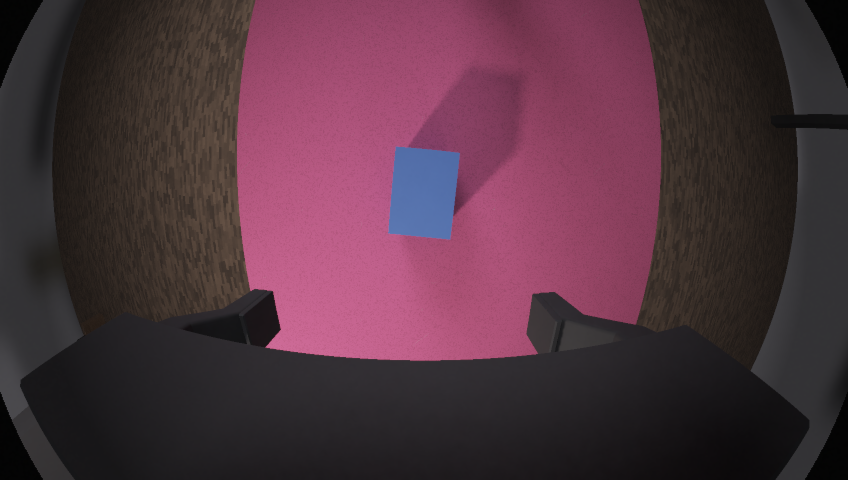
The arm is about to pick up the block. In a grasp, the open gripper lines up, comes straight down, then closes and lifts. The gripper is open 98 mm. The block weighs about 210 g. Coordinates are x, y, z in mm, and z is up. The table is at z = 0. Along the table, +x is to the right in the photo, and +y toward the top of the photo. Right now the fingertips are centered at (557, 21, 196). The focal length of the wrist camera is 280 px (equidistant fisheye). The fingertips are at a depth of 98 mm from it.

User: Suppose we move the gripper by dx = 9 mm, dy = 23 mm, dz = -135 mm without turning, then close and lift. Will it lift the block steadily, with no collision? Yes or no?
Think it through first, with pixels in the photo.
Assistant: Open fingertips: (364, 211) and (483, 210)
Their height above the table: 61 mm
Way in: clear.
The fingers overlap it by 7 mm from their tips.
Width at the pads: 50 mm
Once gripped, the pads press on it about 5° from head-on.
Weight: about 210 g
Center of mass: (423, 191), 14 mm horizontally from the middle of where it's gripped
The pads can hold that.
Answer: Yes

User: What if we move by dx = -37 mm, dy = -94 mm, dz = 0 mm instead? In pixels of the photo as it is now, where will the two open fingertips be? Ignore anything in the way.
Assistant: (265, 439) and (429, 461)

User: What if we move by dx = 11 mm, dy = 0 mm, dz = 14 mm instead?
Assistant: (286, 330) and (570, 330)
